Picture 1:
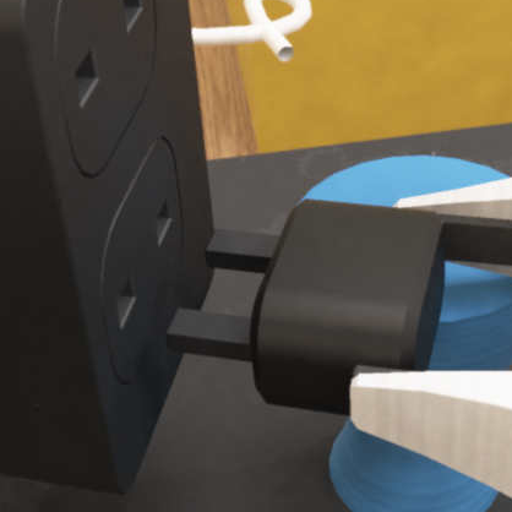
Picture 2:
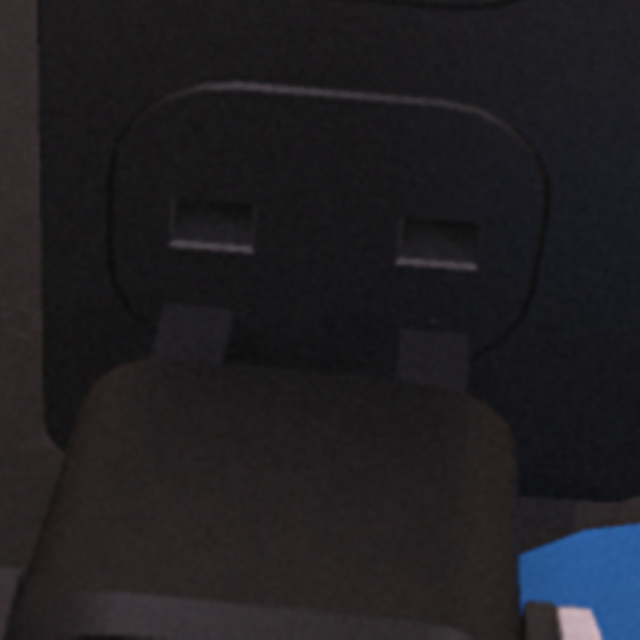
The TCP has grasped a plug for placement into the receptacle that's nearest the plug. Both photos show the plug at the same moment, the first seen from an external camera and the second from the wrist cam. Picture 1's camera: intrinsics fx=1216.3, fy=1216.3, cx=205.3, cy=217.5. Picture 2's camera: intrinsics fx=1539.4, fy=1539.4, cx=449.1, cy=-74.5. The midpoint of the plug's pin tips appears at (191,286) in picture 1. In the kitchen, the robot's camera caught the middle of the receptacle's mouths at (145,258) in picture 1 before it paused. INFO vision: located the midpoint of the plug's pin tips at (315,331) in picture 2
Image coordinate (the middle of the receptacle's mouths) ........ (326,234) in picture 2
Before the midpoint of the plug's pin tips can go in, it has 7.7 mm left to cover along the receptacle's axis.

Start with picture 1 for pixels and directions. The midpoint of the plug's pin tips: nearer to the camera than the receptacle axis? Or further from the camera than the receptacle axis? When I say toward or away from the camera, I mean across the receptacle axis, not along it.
further
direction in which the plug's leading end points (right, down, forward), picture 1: [-0.95, -0.10, 0.30]
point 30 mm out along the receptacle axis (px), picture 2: (306,481)
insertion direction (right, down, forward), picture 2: [-0.02, -0.48, 0.88]
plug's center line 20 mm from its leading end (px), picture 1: (303,300)
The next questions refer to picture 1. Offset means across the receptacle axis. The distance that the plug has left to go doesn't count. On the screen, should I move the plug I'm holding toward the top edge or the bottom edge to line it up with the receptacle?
top
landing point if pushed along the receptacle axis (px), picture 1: (149,282)
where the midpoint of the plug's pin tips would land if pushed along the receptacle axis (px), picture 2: (320,276)
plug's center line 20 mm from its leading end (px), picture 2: (291,500)
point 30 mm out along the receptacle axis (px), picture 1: (316,275)
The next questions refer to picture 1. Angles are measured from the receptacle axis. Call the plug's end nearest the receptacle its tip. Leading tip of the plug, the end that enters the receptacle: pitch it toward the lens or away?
Toward the lens
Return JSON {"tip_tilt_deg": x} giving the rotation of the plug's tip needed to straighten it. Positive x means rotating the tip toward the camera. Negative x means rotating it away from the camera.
{"tip_tilt_deg": 2}
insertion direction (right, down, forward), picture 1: [-0.96, -0.09, 0.26]
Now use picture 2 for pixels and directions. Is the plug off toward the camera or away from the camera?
away from the camera
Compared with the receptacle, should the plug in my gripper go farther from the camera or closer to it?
It should go closer to the camera.
